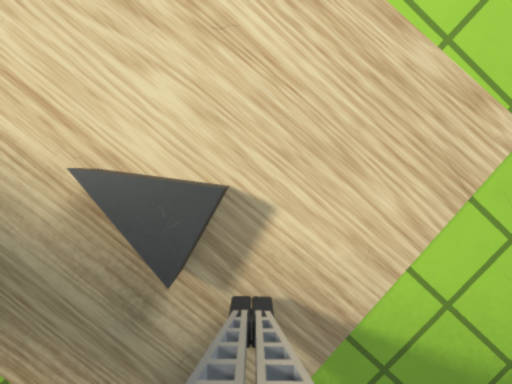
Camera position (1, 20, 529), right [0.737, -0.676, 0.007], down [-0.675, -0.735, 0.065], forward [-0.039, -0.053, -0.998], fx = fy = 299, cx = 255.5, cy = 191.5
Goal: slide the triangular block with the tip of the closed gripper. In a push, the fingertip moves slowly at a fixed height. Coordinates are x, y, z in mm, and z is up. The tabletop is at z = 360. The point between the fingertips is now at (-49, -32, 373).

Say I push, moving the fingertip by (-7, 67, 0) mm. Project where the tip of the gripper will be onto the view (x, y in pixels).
(156, 226)

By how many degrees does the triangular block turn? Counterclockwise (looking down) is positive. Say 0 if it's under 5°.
-35

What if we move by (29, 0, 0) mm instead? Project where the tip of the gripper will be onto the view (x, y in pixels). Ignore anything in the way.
(291, 272)

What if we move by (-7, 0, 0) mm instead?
(241, 317)
